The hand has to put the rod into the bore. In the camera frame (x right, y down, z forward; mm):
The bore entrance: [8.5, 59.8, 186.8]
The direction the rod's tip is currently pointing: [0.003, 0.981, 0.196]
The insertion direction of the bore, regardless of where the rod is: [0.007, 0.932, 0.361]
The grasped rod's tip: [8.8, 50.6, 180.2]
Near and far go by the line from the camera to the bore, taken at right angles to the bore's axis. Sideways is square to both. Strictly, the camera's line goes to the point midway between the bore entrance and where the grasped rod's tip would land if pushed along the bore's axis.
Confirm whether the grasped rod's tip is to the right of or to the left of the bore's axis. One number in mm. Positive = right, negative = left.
0.6

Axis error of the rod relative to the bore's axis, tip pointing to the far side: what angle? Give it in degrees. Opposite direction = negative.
-9.9

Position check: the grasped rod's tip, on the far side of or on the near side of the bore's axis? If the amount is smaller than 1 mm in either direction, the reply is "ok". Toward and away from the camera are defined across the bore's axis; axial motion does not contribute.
Near side

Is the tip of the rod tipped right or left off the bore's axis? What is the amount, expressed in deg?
Right, 0.3 degrees
